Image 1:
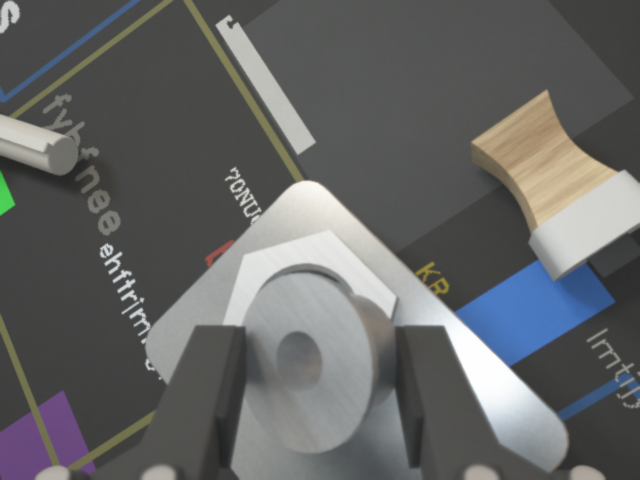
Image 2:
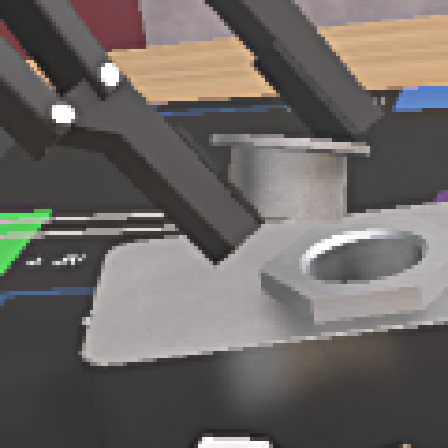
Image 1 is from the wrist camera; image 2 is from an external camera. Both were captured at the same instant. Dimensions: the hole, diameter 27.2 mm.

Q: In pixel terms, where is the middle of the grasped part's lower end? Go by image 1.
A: [350, 352]

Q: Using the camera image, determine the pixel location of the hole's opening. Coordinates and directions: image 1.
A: [303, 321]

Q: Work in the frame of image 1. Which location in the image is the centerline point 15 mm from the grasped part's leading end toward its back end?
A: [307, 360]

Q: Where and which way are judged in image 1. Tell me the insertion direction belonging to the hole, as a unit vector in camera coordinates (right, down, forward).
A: [0.26, 0.19, 0.95]

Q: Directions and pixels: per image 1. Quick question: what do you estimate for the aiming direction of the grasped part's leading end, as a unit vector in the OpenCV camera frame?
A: [0.62, 0.04, 0.78]

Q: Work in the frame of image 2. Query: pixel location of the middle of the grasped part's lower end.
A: [285, 218]

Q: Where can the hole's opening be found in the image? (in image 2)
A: [364, 255]

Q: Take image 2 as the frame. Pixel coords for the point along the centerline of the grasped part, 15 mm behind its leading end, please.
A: [289, 152]

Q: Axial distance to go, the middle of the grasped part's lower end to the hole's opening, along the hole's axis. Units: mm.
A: 13.7 mm

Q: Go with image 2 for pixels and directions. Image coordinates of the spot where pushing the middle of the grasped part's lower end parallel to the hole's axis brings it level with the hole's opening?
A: [294, 273]

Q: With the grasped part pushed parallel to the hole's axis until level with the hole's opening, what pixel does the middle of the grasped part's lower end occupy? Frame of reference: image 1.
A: [362, 353]

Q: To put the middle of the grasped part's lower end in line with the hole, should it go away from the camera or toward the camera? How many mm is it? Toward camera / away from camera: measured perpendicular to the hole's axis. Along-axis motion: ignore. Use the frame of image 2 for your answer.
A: away, 4.4 mm

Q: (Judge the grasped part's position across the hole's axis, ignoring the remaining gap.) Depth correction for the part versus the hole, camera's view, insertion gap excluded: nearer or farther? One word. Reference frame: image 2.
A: farther

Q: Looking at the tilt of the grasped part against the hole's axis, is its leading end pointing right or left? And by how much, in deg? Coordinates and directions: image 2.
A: left, 12.5 deg

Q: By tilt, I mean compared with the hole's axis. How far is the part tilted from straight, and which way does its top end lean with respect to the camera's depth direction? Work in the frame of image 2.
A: 21.7 degrees, top end away from the camera

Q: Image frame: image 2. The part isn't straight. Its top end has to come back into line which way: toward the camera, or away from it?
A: toward

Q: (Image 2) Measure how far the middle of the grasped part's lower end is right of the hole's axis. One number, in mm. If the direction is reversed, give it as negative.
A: -16.5

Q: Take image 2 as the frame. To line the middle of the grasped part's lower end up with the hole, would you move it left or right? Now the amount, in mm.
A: right, 16.5 mm

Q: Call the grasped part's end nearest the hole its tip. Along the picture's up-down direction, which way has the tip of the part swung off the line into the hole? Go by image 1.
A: Upward
